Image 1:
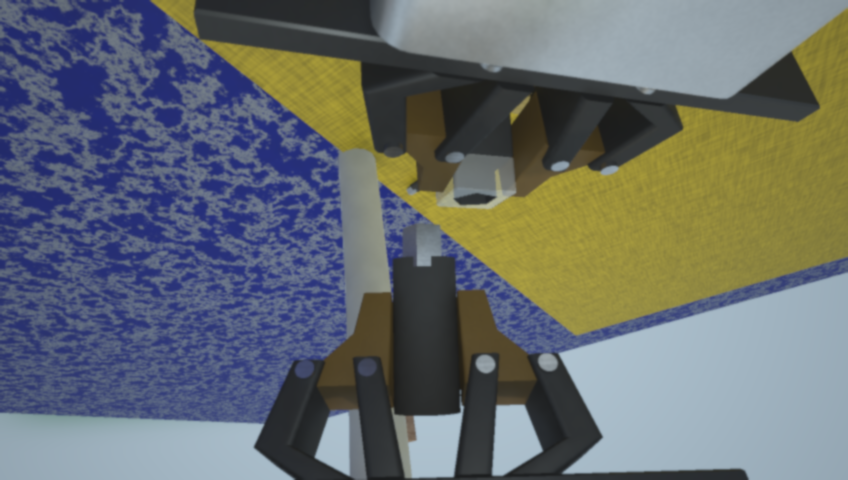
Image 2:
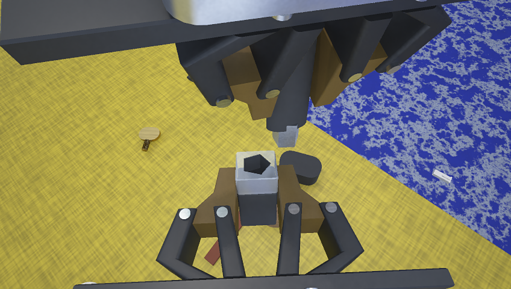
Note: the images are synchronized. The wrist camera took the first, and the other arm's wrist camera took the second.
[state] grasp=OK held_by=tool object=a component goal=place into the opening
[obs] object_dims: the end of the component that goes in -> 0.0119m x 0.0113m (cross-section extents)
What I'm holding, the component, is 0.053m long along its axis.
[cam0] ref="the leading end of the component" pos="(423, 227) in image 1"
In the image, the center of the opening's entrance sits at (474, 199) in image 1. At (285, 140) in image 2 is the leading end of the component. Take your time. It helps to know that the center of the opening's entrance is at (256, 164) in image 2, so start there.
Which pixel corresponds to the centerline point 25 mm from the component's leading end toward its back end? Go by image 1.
(425, 311)

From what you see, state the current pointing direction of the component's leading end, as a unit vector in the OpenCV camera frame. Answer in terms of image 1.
[-0.02, -0.98, 0.20]

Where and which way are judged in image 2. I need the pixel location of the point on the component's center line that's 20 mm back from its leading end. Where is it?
(287, 103)

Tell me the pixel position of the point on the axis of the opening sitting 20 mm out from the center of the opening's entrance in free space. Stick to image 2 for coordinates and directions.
(254, 130)

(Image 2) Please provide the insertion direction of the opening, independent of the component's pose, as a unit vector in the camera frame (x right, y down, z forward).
[0.03, 0.75, 0.67]

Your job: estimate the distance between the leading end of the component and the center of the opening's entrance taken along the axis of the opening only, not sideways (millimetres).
7.3

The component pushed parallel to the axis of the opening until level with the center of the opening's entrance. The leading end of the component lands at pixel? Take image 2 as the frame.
(284, 151)

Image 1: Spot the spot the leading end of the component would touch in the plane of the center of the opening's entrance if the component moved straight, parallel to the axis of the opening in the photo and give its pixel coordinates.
(422, 204)

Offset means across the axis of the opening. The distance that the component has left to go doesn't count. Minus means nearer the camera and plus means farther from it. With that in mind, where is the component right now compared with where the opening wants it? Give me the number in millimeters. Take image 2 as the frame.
+8.4 mm

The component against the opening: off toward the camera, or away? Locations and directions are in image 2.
away

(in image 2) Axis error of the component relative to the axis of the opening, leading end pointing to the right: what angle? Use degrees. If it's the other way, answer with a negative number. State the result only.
0

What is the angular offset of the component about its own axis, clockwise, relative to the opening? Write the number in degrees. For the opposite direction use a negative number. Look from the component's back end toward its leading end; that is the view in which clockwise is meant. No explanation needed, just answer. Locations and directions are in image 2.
-16

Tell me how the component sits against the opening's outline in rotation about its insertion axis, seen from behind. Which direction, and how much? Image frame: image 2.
Counterclockwise, 16 degrees
